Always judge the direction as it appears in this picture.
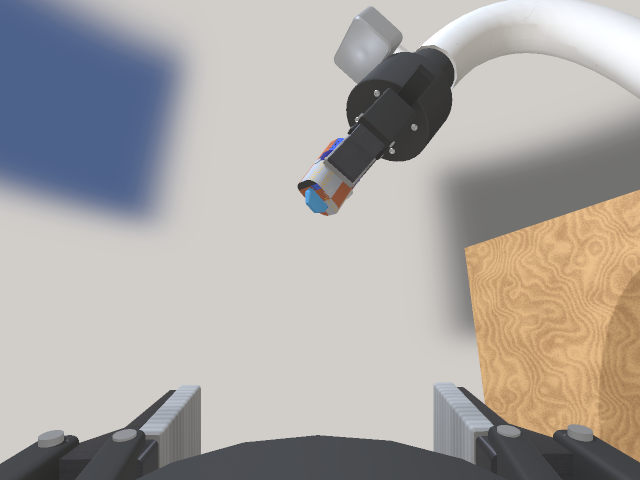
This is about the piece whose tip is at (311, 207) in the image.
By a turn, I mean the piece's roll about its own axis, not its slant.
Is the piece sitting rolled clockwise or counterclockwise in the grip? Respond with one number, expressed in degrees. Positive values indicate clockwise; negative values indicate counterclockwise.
+20
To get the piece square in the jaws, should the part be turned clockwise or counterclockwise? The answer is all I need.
counterclockwise
